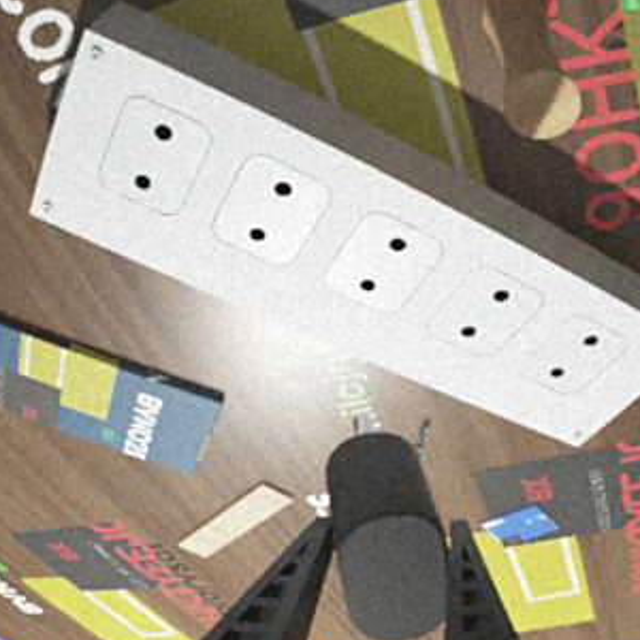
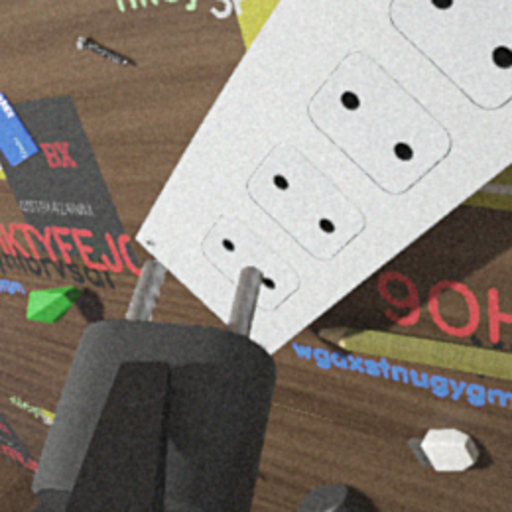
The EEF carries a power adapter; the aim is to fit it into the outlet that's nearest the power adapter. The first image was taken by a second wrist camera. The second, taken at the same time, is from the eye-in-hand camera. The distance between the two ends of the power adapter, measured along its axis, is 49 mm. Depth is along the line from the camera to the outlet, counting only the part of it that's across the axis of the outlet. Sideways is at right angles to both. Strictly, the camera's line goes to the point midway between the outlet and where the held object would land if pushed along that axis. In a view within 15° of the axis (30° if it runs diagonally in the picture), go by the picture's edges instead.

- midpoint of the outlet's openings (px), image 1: [382, 265]
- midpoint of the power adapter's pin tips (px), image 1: [365, 453]
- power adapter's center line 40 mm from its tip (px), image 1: [390, 554]
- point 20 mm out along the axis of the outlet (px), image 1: [379, 308]
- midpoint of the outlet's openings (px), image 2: [376, 126]
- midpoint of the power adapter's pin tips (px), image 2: [203, 268]
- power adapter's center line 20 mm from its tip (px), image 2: [177, 358]
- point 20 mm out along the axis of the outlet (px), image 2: [341, 159]
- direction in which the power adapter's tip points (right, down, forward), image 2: [0.17, -0.86, 0.48]
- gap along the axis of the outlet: 70.2 mm
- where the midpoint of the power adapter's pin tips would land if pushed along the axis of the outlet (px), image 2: [365, 117]
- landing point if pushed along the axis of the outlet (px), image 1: [378, 274]
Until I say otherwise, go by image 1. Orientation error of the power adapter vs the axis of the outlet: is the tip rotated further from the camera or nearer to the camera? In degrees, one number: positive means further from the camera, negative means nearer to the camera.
23
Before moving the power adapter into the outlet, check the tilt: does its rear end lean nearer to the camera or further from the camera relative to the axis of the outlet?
nearer
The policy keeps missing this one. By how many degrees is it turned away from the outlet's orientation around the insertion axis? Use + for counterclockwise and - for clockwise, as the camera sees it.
34°
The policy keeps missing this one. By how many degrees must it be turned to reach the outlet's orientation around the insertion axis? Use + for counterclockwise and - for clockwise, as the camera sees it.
-34°
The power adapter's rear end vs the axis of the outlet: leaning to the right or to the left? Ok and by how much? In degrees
right, 9°
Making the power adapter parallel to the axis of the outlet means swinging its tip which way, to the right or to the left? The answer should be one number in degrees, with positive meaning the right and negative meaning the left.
9
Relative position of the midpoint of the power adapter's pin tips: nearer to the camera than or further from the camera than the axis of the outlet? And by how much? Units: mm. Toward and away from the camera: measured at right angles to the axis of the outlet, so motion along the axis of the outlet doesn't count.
further, 3.5 mm
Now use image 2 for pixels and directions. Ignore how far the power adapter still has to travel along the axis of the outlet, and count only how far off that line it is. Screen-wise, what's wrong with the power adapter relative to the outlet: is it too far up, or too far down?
It's too far up on the screen.
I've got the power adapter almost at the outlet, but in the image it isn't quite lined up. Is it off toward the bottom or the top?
top
